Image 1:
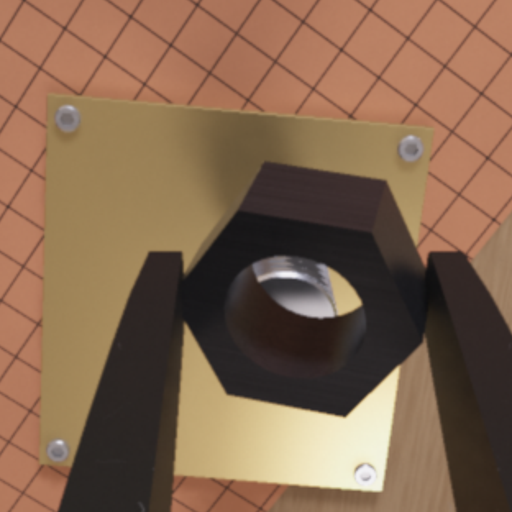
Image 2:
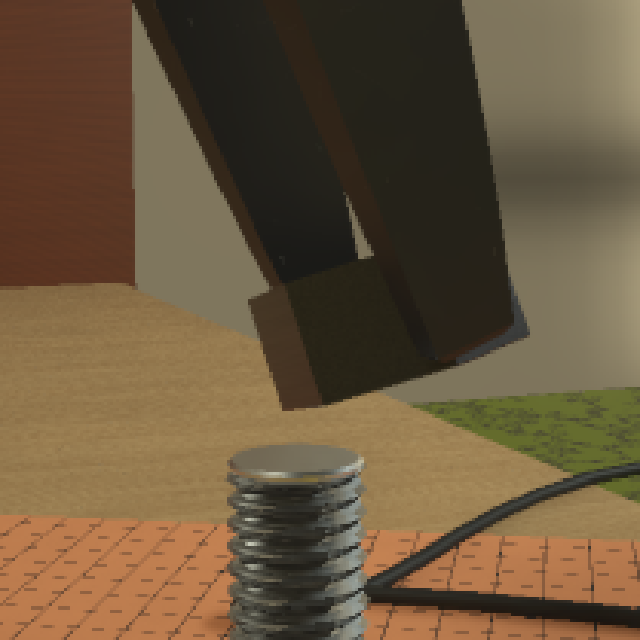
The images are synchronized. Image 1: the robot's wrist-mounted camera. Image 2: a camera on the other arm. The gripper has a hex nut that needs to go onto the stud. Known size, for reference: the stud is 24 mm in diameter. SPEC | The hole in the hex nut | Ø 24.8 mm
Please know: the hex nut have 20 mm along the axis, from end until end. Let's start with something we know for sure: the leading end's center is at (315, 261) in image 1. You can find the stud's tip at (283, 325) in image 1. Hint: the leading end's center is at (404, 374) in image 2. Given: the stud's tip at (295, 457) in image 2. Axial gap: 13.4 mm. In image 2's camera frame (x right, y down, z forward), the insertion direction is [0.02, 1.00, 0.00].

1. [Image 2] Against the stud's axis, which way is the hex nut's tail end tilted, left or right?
Left
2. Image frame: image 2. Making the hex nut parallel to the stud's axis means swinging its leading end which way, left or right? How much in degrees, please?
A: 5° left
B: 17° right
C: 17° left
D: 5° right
C
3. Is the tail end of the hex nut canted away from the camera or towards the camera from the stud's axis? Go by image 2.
Away
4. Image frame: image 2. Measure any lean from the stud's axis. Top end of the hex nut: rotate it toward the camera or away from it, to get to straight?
Toward
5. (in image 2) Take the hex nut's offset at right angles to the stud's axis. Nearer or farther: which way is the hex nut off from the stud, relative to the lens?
Farther
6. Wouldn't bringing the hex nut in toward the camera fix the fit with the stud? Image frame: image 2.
Yes
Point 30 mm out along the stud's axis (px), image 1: (287, 385)
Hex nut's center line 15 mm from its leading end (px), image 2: (376, 290)
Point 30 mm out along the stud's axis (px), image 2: (292, 280)
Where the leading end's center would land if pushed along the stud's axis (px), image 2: (405, 453)
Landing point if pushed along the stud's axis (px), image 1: (311, 242)
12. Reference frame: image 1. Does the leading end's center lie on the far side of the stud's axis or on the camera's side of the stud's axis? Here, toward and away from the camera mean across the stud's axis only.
Camera's side
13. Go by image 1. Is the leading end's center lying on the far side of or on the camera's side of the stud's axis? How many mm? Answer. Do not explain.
17.1 mm to the camera's side
